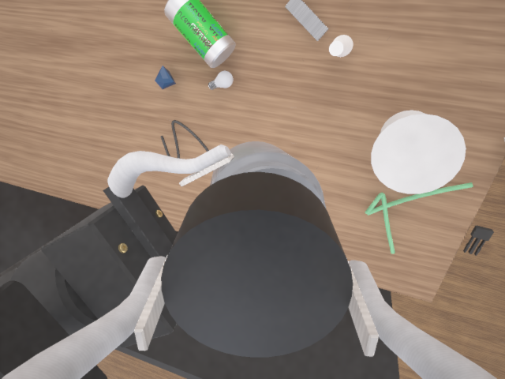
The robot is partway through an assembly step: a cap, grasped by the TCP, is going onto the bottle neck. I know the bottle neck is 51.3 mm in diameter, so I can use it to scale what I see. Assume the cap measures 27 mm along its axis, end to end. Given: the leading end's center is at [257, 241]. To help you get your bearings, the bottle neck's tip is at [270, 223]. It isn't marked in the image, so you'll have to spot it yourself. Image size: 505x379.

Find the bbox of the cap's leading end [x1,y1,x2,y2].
[182, 171, 333, 298]

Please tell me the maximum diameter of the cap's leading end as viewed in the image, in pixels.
151 px

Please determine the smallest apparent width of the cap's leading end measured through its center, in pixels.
126 px

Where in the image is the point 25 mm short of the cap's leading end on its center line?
[256, 289]

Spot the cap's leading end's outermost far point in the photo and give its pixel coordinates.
[277, 296]

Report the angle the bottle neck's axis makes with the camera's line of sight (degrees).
21.6°

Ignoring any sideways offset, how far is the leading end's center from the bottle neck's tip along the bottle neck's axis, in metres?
0.019 m

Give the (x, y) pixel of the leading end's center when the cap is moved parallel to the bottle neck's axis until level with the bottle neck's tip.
[252, 223]

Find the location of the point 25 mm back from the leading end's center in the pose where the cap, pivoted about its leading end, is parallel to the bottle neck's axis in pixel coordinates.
[265, 275]

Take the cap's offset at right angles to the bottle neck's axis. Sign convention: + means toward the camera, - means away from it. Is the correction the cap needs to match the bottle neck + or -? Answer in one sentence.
The correction is -.

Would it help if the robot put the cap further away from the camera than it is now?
Yes

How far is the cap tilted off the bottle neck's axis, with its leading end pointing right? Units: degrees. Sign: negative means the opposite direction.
9.0

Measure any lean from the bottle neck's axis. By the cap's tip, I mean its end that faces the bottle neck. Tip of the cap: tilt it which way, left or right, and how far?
9.0° to the left

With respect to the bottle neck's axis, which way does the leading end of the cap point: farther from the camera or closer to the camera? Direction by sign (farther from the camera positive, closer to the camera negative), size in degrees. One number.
-9.2
